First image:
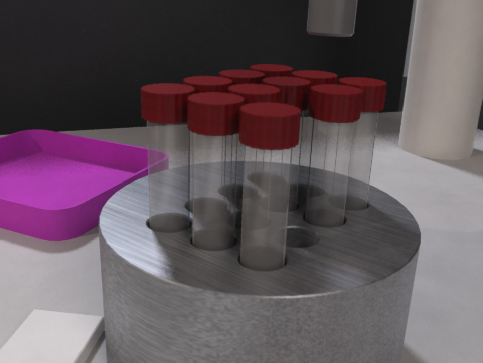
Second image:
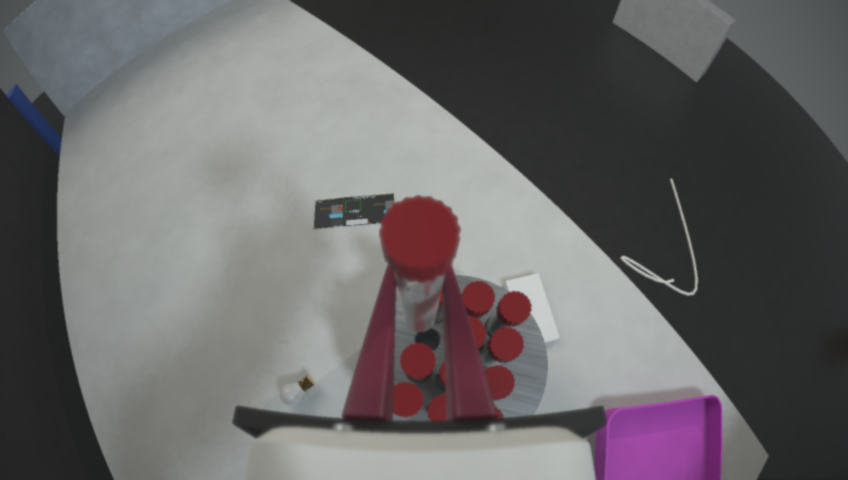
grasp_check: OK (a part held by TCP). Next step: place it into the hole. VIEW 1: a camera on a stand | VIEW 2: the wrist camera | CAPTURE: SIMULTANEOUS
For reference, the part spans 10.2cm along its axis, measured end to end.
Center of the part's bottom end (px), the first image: (329, 34)
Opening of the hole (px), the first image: (295, 236)
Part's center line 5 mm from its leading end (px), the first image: (331, 20)
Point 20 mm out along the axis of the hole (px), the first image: (299, 190)
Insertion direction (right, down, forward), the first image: [-0.03, 0.93, 0.36]
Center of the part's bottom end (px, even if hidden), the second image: (419, 317)
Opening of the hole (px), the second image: (427, 339)
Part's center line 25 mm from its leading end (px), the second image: (419, 305)
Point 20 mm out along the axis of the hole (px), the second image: (428, 334)
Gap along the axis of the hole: 79.7 mm
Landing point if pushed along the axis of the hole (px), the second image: (419, 343)
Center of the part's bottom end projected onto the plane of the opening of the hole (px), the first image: (312, 236)
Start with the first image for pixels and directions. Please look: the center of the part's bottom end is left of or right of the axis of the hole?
Right
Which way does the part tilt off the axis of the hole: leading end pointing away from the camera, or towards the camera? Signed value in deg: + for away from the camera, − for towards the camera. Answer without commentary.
-2
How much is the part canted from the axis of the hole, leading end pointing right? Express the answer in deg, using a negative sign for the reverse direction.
0
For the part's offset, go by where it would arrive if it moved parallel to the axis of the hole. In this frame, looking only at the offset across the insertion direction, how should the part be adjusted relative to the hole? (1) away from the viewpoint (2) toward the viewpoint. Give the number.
2
